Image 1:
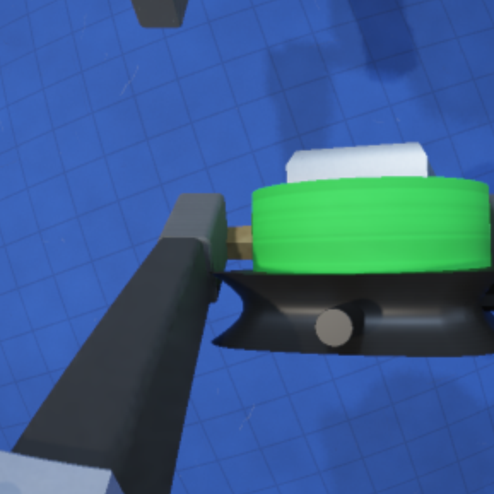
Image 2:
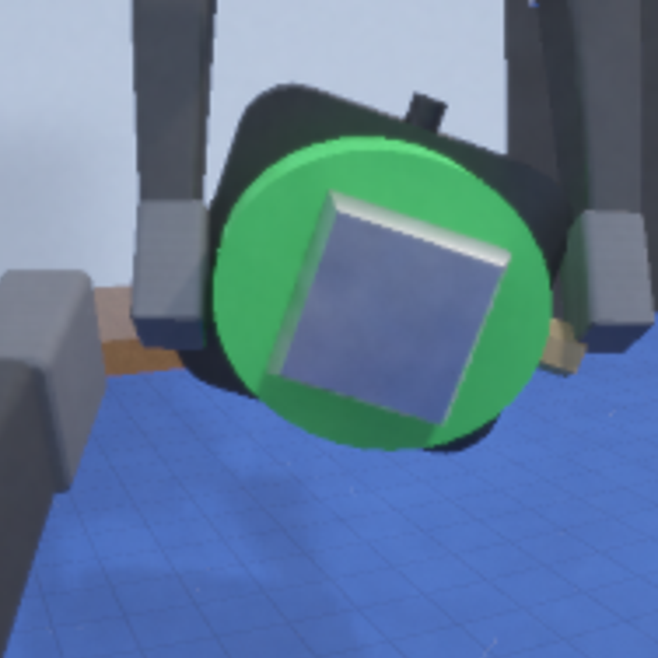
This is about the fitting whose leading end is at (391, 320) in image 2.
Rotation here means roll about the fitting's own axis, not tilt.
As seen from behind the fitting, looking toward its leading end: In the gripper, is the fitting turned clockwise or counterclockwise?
counterclockwise
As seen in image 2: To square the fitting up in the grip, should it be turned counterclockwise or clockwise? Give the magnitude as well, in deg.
counterclockwise, 17.6°
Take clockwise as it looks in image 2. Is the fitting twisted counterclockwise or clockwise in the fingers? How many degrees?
clockwise, 17.6°
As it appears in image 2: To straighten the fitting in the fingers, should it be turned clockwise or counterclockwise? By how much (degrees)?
counterclockwise, 17.6°
